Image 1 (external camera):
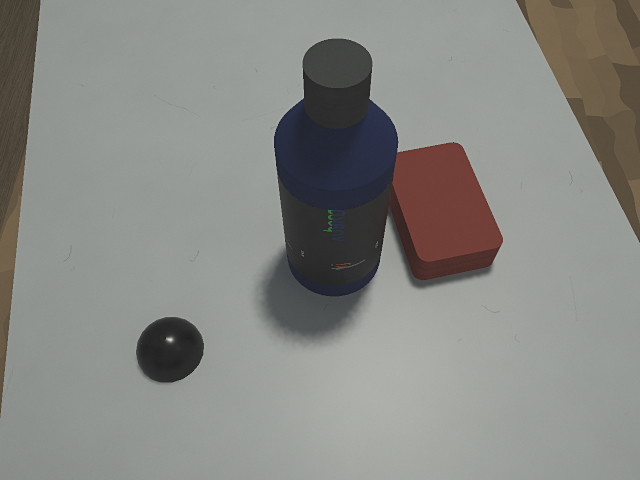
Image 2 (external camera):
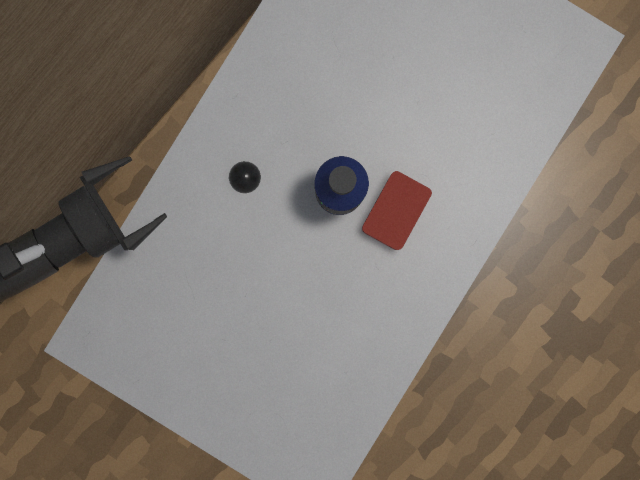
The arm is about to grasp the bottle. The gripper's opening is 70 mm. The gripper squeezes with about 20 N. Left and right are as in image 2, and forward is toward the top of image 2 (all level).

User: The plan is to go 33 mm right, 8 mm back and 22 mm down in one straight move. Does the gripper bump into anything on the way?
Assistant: No
